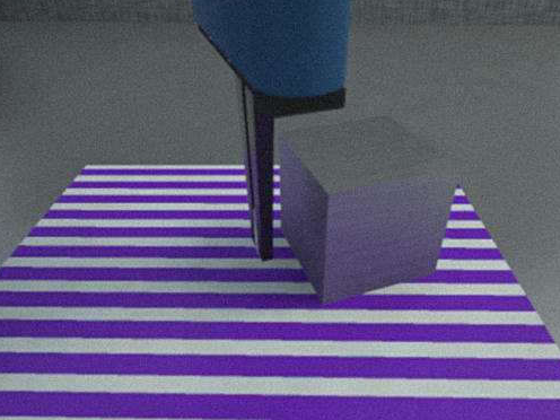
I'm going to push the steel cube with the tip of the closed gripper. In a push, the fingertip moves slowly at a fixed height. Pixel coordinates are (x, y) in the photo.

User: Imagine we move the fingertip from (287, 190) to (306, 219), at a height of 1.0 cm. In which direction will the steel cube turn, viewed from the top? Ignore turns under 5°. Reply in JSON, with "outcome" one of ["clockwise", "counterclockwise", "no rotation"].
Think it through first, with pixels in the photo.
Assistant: In the photo, it goes mostly down.
The center of mass is at (357, 203). Projected to the push's height, it's at (353, 235).
The push's line passes left of the center of mass.
Pushing down, left of the center of mass, turns it counterclockwise.
Answer: {"outcome": "counterclockwise"}
